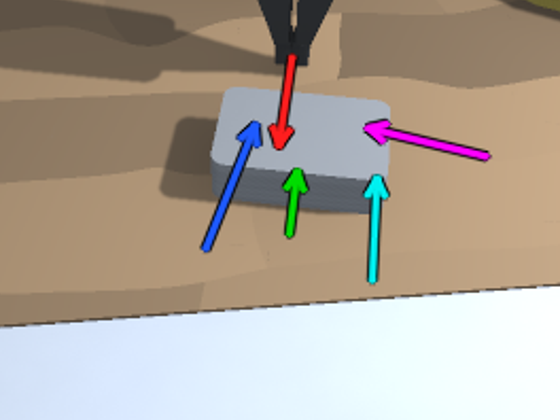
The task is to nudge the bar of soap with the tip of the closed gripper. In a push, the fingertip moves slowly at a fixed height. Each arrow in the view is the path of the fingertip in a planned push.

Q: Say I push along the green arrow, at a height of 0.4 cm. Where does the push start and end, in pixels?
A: From [289, 234] to [297, 172]

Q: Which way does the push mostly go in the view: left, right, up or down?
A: up

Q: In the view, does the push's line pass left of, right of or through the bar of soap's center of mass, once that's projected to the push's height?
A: Through it

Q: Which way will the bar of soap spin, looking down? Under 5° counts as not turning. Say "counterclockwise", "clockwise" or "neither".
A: neither
